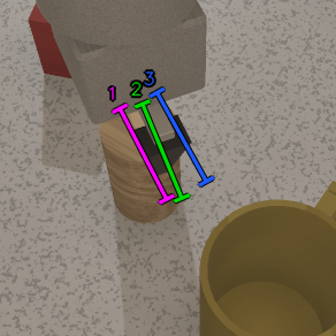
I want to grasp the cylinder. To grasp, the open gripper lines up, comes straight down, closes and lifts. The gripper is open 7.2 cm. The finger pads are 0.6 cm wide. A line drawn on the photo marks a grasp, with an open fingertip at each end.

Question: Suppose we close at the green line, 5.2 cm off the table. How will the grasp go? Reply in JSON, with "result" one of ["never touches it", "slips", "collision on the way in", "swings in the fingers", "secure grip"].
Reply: {"result": "secure grip"}
